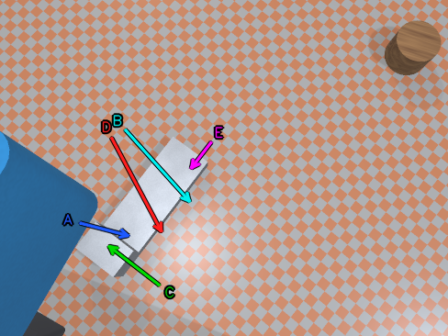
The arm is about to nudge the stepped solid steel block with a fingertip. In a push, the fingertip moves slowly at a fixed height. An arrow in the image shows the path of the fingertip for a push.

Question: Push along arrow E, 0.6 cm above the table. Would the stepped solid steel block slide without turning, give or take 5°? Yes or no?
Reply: Yes
